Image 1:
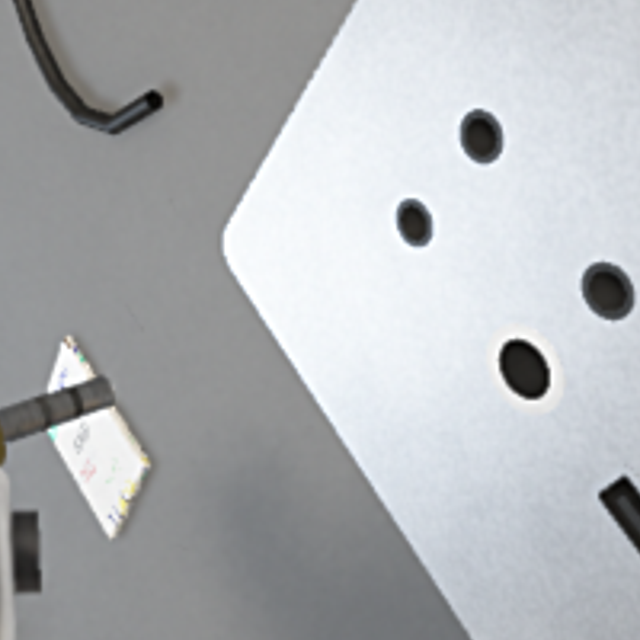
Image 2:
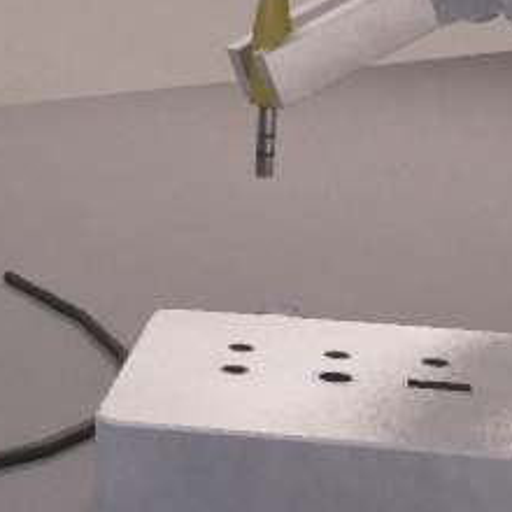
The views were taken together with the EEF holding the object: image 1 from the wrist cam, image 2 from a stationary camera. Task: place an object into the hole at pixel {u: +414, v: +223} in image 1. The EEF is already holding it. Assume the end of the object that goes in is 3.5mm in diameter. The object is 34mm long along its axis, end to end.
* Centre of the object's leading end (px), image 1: [109, 389]
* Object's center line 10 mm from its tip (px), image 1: [24, 419]
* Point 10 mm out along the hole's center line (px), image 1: [350, 242]
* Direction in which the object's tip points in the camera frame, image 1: [0.85, -0.24, 0.47]
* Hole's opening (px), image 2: [234, 369]
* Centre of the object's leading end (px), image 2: [263, 177]
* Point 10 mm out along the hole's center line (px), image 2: [237, 323]
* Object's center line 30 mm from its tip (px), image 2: [272, 16]
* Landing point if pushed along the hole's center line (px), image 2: [251, 383]
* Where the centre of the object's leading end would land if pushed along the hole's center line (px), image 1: [403, 288]
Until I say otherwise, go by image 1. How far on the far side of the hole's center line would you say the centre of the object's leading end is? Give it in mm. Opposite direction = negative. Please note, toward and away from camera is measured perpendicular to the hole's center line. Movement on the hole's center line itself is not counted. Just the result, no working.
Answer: 5.4
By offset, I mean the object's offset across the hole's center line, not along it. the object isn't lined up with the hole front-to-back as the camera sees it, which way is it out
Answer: back, away from the camera
